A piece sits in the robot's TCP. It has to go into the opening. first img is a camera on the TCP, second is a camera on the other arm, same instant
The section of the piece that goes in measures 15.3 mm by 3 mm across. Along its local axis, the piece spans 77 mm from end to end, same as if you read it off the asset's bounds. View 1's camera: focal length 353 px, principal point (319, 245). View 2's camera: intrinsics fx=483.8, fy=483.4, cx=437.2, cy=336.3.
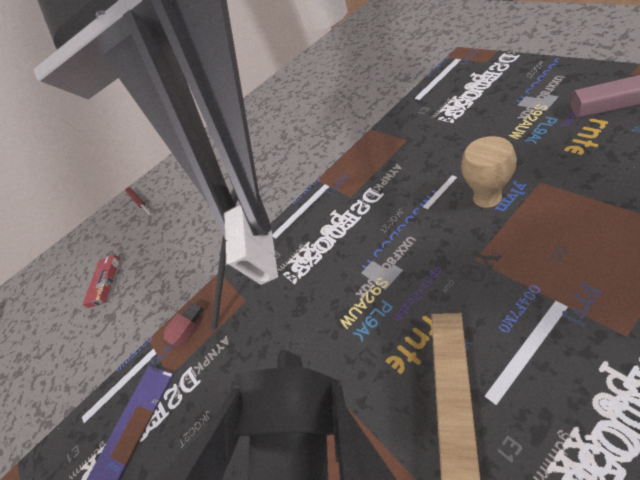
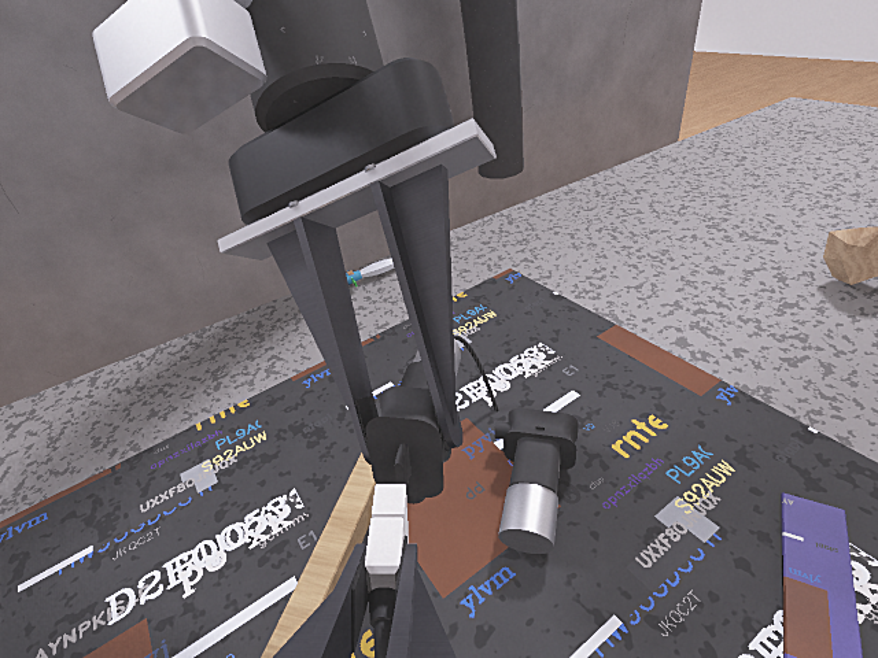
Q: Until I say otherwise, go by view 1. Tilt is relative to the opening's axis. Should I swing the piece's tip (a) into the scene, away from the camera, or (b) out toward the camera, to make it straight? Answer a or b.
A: a

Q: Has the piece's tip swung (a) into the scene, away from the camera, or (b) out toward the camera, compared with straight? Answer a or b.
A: b

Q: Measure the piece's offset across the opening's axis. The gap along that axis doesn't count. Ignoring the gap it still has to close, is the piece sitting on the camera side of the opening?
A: No

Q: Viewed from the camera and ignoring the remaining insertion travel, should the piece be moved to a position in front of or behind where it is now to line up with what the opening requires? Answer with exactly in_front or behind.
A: in_front

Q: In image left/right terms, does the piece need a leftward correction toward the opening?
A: Yes

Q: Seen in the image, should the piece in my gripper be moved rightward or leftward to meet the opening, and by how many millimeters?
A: Leftward, 9.4 mm

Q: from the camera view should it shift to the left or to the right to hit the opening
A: to the left

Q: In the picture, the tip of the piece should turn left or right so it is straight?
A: left

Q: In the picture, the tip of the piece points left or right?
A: right
